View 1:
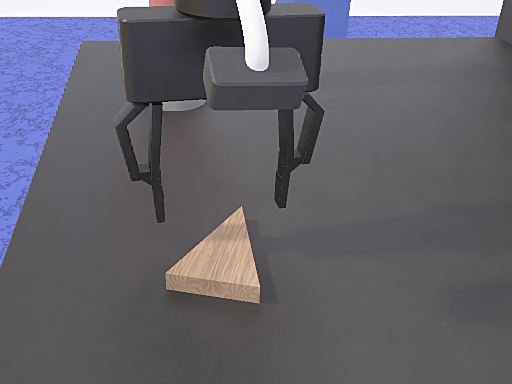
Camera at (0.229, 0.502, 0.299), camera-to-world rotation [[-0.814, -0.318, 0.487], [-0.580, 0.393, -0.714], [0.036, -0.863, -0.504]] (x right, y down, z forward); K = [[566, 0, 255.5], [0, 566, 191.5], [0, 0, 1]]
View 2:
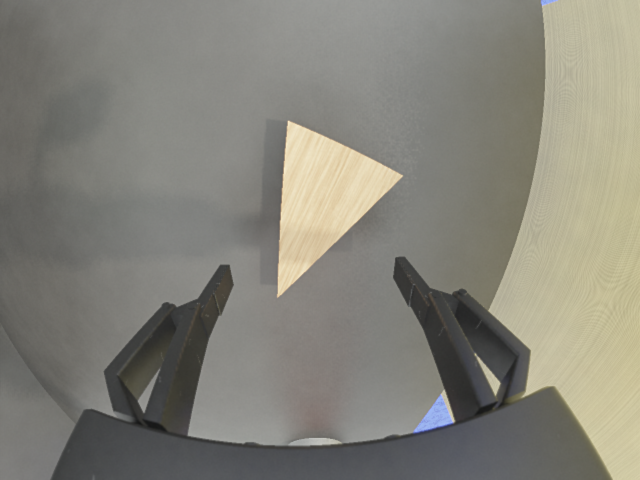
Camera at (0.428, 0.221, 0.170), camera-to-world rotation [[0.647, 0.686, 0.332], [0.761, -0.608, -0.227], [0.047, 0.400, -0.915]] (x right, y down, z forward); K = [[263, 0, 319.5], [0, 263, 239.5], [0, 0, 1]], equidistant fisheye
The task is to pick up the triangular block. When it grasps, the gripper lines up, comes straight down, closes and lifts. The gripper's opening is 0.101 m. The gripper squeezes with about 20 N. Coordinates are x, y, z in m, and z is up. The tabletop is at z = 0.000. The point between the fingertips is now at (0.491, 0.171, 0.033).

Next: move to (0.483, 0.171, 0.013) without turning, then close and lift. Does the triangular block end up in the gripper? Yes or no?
Yes
